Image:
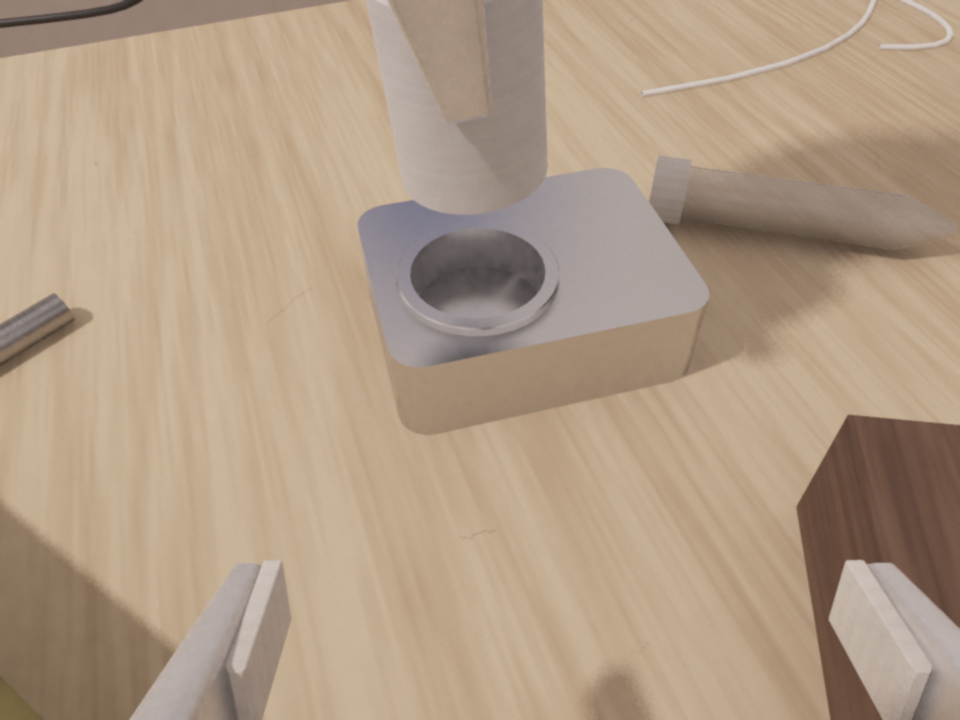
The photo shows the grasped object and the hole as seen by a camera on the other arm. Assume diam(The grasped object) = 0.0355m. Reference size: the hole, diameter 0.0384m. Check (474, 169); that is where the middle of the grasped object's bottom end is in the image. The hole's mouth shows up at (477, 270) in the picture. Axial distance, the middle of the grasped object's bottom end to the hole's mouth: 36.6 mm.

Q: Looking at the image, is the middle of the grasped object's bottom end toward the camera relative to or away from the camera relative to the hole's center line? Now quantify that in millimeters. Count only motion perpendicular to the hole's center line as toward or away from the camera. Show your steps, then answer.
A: Leading end at (474, 169), hole at (477, 270)
Gap along the axis ≈ 36.6 mm
Pushed straight in, it lands at (477, 282)
Its miss has a component of 11.9 px toward the camera
Scale that way ≈ 2.38 px/mm
Offset = 11.9 / 2.38 = 5.0 mm
=> toward, 5.0 mm
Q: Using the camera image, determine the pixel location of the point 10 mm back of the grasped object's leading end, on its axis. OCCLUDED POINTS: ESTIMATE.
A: (470, 132)
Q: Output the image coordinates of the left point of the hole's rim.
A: (410, 272)
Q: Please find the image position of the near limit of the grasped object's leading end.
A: (475, 214)
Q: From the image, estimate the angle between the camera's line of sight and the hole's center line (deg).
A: 49 deg
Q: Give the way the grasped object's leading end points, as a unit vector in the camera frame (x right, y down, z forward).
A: [0.09, 0.67, 0.74]
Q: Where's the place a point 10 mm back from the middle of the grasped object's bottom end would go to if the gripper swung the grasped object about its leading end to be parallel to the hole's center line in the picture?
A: (473, 132)
